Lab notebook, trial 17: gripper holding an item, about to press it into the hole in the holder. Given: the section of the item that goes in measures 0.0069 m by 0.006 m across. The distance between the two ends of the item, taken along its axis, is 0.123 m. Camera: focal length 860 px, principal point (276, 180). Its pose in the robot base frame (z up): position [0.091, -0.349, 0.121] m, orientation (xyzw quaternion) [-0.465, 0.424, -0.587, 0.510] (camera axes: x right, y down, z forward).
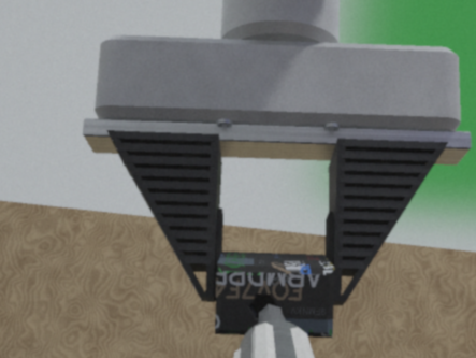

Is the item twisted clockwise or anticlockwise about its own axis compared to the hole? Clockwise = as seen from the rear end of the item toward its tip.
Clockwise
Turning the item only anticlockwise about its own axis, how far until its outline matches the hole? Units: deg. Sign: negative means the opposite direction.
14
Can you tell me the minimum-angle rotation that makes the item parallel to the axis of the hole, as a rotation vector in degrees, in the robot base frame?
[0, 0, 0]
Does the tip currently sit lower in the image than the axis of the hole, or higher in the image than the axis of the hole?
Lower
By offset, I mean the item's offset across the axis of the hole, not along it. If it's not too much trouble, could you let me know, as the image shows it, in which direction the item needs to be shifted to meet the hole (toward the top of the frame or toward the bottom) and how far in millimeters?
Toward the top of the frame, 1 mm
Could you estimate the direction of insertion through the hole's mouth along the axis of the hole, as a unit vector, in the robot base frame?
[0.98, 0.00, 0.22]
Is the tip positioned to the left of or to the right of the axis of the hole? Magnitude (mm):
2 mm right
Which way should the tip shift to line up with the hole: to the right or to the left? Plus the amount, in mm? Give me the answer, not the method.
2 mm left
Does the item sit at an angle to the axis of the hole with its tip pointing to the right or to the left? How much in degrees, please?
0 degrees
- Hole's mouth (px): (262, 307)
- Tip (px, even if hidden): (271, 316)
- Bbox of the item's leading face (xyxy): [260, 306, 281, 327]
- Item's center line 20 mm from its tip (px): (272, 330)
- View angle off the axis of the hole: 9 degrees
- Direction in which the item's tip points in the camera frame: [-0.02, -0.01, 1.00]
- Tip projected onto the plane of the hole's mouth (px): (270, 309)
